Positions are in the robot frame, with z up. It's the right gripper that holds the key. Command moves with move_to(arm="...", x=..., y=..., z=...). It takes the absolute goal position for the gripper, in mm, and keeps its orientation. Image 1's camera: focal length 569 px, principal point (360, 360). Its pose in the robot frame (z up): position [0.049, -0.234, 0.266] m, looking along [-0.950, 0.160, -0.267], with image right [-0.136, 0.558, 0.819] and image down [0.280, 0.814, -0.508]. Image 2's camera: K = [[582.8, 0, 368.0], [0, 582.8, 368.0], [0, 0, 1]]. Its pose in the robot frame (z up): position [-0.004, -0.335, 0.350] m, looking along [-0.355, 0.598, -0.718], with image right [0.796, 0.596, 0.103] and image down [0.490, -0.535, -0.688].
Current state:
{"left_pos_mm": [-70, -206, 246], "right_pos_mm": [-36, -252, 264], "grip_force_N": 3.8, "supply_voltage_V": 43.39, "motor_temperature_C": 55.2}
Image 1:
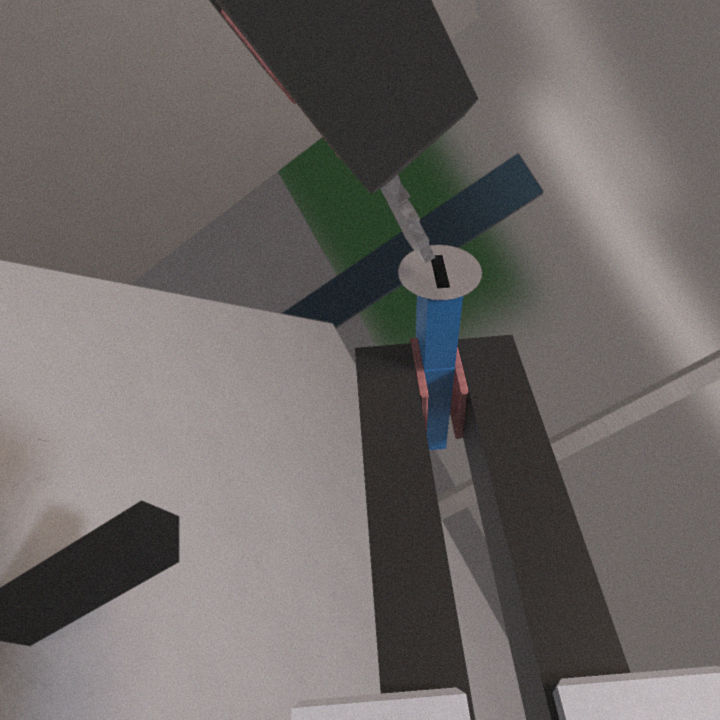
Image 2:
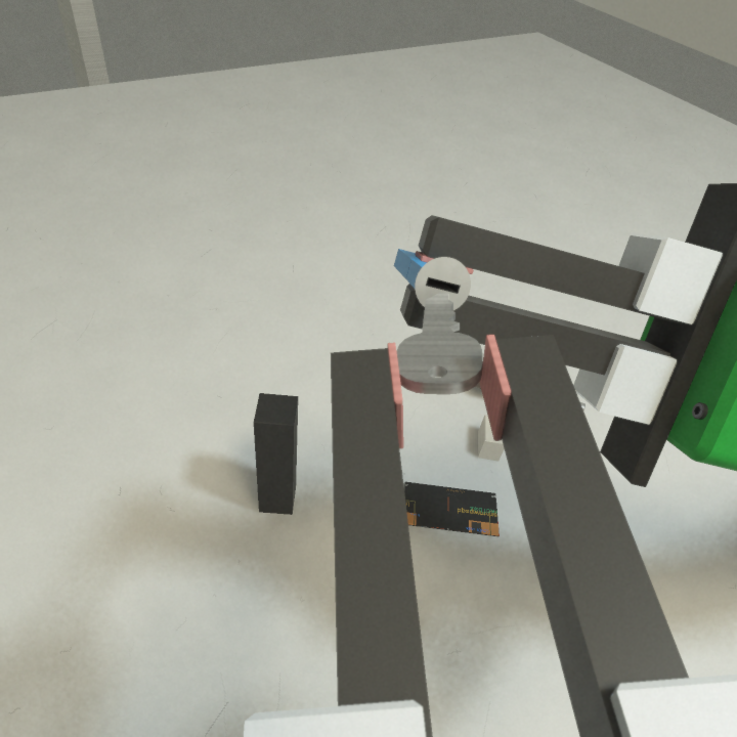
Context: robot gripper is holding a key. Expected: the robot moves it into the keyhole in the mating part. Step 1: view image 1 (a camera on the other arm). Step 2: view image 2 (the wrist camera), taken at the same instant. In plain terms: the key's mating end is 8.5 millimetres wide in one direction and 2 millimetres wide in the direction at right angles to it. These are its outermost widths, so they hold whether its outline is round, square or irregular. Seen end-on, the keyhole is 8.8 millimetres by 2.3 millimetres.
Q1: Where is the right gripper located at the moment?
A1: [-36, -252, 264]
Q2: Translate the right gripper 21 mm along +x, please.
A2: move_to(arm="right", x=-15, y=-252, z=264)
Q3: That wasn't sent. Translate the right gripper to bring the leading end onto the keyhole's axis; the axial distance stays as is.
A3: move_to(arm="right", x=-36, y=-251, z=266)
